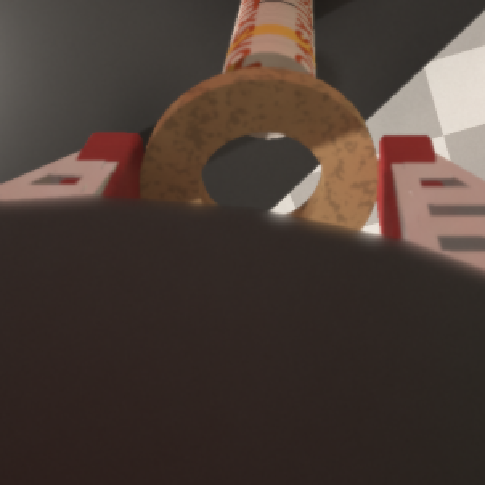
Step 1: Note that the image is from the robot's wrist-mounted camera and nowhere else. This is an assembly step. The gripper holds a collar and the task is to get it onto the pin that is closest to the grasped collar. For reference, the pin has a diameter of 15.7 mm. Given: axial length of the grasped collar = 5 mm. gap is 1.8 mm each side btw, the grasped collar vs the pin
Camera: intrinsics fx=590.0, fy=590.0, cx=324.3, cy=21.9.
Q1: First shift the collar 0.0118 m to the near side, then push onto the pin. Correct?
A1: Not yet. Tilt the collar's tail end 4° left and 2° to the far side, pivoting on its leading end. Then make that move, and guide it straight on.
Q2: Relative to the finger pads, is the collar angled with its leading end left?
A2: yes
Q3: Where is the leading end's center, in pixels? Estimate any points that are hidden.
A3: [262, 170]
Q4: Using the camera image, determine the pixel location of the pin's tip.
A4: [267, 96]
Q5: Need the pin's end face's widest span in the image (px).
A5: 99 px
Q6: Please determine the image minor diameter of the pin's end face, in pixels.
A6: 86 px
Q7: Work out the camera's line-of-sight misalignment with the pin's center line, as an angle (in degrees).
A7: 30°
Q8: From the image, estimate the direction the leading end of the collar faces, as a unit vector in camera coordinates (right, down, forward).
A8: [-0.11, -0.35, 0.93]
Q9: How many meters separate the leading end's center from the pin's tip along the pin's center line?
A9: 0.0031 m
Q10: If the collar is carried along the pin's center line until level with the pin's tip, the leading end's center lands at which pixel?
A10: [263, 158]
